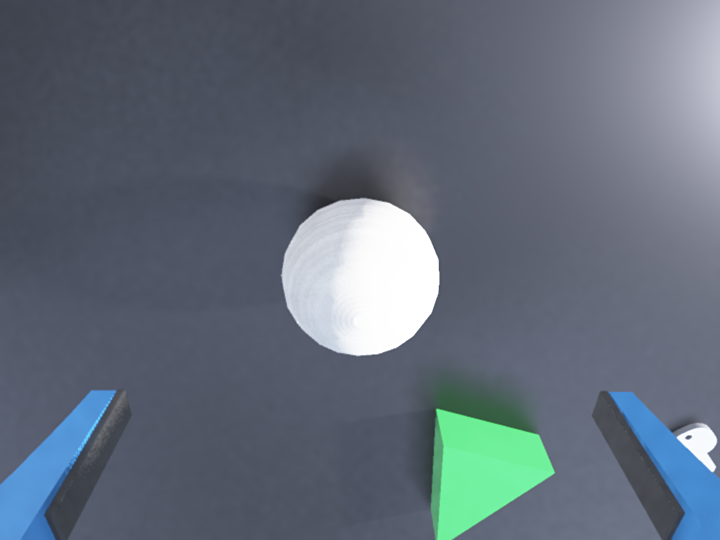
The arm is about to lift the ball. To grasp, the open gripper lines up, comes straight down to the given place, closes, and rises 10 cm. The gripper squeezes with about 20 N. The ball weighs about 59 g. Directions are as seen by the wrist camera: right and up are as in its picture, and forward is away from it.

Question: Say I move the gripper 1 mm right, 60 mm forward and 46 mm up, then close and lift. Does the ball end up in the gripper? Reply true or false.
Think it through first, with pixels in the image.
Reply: Open fingertips: (221, 204) and (511, 207)
Their height above the table: 41 mm
Way in: clear.
Between the pads: nothing. They close 4 mm to the side of it.
Answer: false
